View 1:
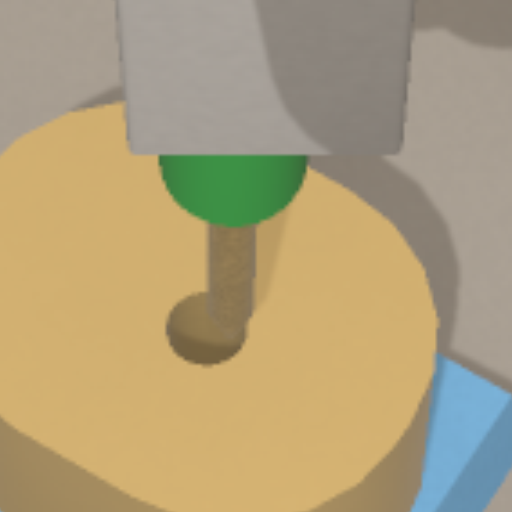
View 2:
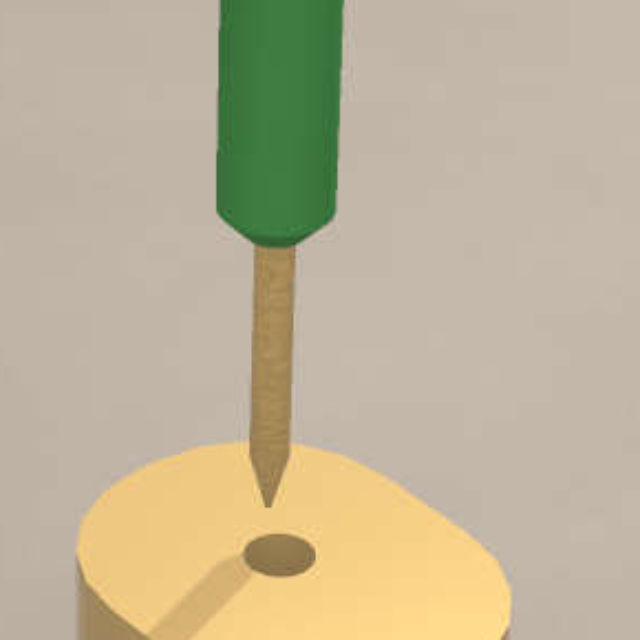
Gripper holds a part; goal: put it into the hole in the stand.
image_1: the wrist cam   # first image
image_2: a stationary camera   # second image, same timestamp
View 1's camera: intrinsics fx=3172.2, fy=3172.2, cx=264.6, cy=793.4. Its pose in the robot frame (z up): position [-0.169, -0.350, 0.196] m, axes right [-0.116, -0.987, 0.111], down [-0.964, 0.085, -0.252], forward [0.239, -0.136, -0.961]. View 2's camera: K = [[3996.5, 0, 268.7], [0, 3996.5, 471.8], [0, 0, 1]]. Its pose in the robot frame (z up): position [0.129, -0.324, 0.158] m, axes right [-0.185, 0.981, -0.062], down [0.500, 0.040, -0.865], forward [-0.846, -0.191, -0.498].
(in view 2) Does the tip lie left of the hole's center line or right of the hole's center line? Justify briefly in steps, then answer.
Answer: Tip at [268, 506], hole at [279, 555]
Gap along the axis ≈ 2.5 mm
Pushed straight in, it lands at [267, 536]
Its miss has a component of 13.0 px left
Scale that way ≈ 14.81 px/mm
Offset = 13.0 / 14.81 = 0.9 mm
Final answer: left
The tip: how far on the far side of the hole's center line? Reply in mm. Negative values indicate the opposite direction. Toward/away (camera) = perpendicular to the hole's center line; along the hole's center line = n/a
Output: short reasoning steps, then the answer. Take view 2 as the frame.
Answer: View 2: tip at [268, 506], hole at [279, 555]
View 1: tip at [230, 335], hole at [206, 328]
Let g be the gap along the axis, d the offset away from view 2's camera, and s the offset to the right in view 2
s ≈ -0.9 mm
In view 2 it looks 3.3 mm out along the axis: 0.8 g + 0.6 d = 3.3
In view 1 it looks -0.5 mm out along the axis: 0.46 g - 0.86 d - 0.21 s = -0.5
Solving: g = 2.5 mm, d = 2.1 mm
Final answer: 2.1
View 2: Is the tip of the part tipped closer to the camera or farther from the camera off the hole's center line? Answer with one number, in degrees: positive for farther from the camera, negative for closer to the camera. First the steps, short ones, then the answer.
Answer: If it were straight, the part would be seen about 54° from end-on
It's seen about 57° from end-on
Its tail end leans 57 - 54 = 3° farther from the camera, so its tip points closer to the camera
Final answer: -3
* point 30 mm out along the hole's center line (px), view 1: [195, 58]
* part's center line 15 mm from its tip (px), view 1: [232, 224]
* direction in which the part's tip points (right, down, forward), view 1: [-0.02, 0.27, 0.96]
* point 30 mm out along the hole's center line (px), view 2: [291, 174]
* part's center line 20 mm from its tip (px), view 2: [275, 246]
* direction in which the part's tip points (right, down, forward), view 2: [-0.02, 0.85, 0.53]
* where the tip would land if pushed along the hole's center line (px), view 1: [230, 354]
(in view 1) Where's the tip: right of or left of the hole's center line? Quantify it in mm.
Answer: 1.4 mm right
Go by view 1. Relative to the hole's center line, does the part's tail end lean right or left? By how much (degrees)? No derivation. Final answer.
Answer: 1° right
